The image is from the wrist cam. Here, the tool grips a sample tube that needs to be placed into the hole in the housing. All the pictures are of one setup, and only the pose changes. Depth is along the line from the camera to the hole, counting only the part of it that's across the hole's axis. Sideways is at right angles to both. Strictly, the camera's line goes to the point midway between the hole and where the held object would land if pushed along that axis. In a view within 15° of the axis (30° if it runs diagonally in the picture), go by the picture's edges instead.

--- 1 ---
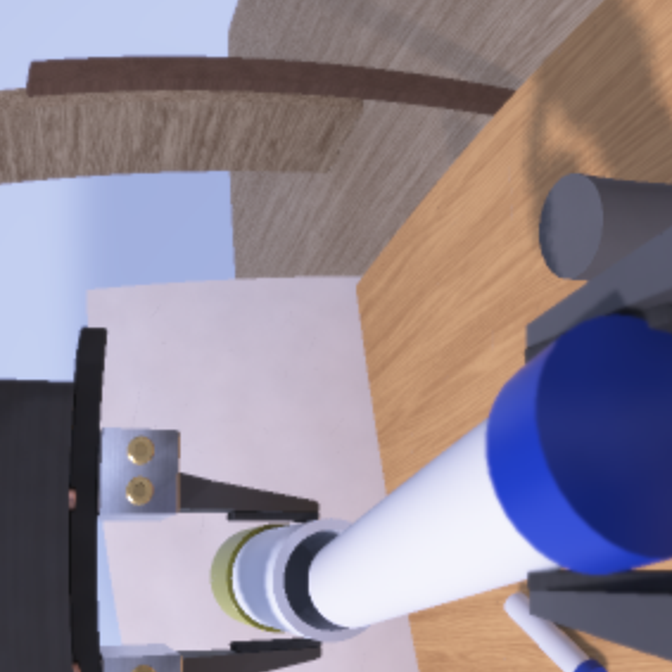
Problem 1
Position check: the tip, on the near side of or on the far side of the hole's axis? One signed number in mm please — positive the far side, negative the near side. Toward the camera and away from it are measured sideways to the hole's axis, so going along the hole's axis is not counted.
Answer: 0.7
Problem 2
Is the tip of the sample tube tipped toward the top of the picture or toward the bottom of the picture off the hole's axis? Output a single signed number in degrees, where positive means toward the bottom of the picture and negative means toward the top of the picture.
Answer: 8
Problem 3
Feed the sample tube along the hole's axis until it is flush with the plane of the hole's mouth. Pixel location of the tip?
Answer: x=335, y=582

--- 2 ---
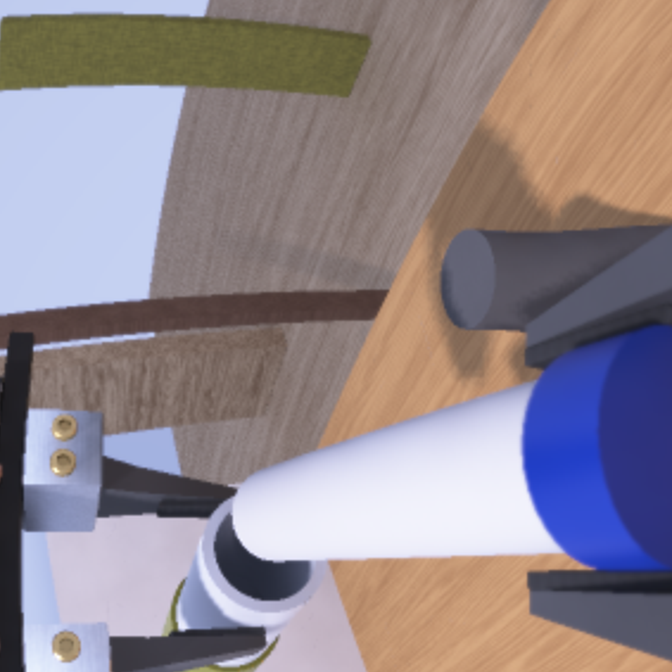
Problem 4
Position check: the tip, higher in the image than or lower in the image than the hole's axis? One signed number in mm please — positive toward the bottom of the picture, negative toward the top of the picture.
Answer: -4.2
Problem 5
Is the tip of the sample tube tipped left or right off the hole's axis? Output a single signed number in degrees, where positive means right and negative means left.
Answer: -10
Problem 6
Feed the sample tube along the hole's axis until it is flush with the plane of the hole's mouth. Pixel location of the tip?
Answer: x=264, y=530

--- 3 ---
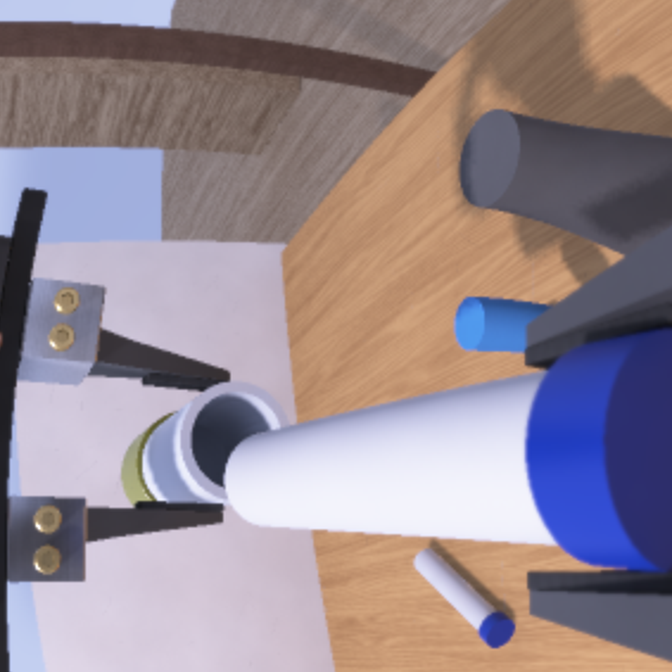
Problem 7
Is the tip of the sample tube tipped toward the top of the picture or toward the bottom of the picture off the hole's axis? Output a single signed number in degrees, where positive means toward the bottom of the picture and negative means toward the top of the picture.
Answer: -3
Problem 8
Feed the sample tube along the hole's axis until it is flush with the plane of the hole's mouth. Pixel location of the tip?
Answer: x=236, y=487

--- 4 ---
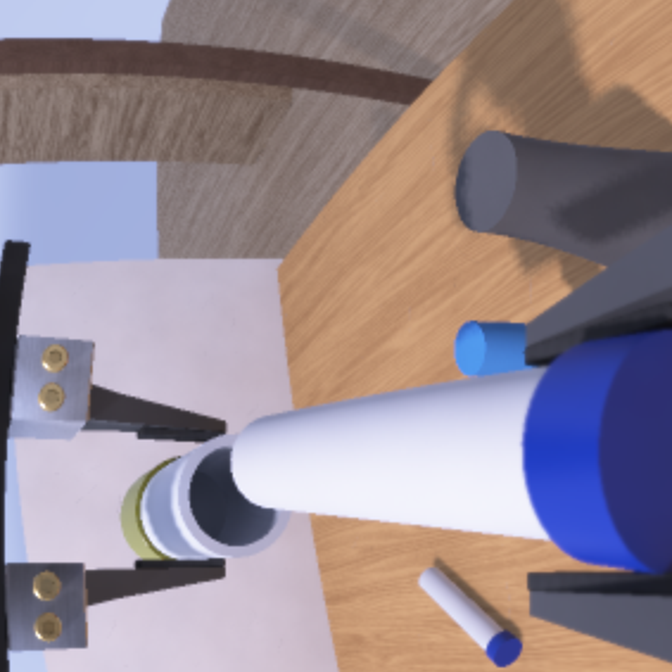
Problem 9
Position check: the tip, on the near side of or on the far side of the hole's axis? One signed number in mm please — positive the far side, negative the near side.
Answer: 3.7
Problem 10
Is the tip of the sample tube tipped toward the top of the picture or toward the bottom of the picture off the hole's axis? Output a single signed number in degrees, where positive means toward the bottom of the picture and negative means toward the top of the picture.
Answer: -6
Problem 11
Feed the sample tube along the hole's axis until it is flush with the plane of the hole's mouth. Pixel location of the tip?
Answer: x=246, y=471

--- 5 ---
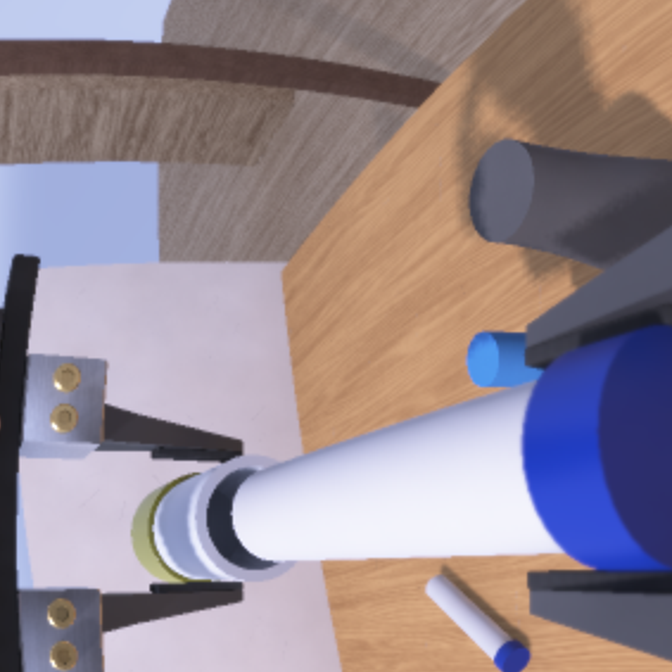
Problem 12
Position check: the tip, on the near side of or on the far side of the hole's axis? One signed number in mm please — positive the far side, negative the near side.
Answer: 0.0
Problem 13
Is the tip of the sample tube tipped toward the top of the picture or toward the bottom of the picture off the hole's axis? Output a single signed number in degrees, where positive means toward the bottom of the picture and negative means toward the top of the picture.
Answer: 0
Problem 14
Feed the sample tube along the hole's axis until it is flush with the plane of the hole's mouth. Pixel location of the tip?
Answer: x=255, y=518
